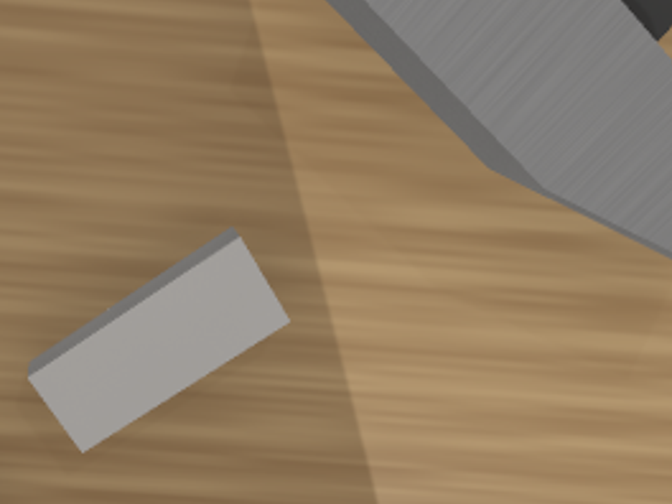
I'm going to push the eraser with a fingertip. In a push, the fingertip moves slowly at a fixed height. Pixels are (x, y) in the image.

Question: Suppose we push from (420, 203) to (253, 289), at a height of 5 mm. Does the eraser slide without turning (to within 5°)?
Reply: Yes.
